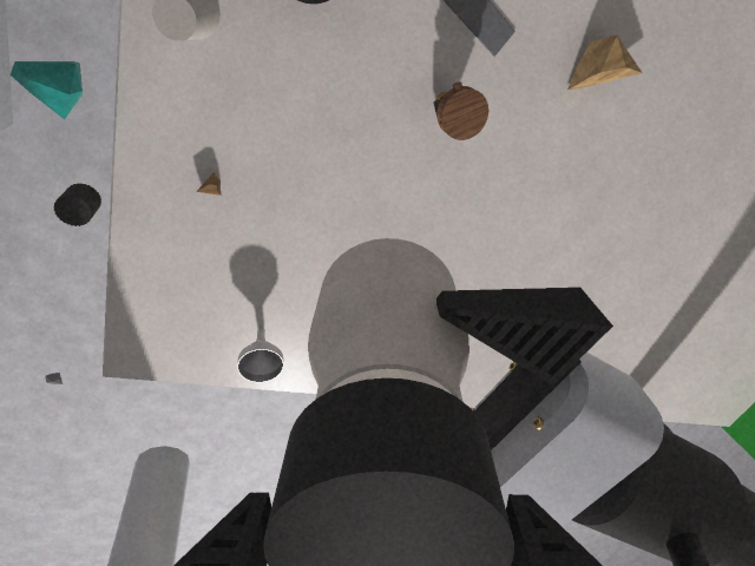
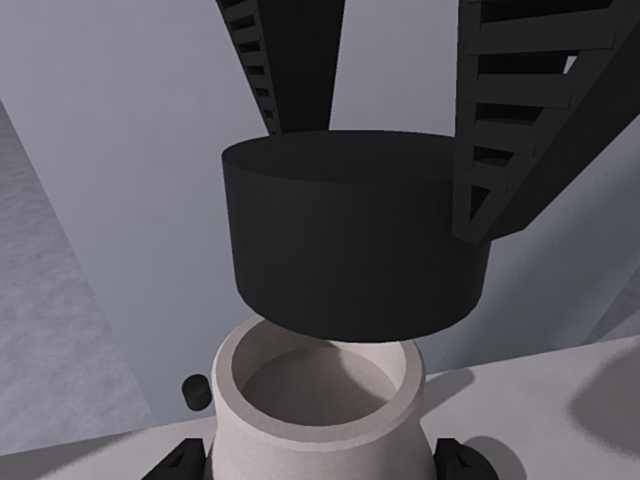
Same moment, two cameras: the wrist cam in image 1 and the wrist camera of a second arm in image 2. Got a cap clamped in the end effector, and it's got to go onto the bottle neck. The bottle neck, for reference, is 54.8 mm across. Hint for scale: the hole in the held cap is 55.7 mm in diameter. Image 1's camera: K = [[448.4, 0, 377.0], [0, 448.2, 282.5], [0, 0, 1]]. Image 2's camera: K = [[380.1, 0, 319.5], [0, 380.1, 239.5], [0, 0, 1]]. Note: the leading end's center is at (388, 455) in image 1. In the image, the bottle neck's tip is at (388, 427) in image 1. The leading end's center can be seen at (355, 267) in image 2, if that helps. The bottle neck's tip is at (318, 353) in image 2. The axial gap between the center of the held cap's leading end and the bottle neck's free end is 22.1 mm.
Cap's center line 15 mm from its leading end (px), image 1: (388, 500)
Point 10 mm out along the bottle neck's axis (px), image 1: (388, 450)
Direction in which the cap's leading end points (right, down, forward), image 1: [0.02, -0.47, 0.88]
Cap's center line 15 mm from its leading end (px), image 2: (357, 211)
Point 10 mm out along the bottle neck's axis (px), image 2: (318, 322)
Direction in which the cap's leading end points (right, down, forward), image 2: [0.01, 0.92, 0.40]
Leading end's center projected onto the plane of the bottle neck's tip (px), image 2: (353, 338)
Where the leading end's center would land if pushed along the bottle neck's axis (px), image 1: (387, 403)
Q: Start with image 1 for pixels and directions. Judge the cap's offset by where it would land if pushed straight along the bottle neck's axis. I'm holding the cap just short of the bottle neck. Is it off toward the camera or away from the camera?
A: It's off toward the camera.
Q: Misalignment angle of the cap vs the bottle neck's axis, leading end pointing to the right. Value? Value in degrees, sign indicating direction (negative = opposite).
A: 0
